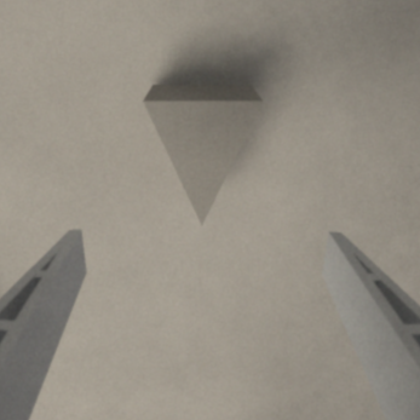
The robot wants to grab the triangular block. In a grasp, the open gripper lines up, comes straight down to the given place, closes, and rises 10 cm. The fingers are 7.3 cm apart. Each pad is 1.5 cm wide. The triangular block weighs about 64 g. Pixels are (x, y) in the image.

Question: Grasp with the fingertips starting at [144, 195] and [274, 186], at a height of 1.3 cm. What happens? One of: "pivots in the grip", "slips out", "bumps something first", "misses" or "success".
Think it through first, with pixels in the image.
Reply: Way in: clear.
The fingers overlap it by 3.1 cm from their tips.
Width at the pads: 1.1 cm
Once gripped, the pads press on it about 25° from head-on.
Weight: about 64 g
Center of mass: [202, 133], 3.5 cm horizontally from the middle of where it's gripped
The pads can hold that.
Answer: success
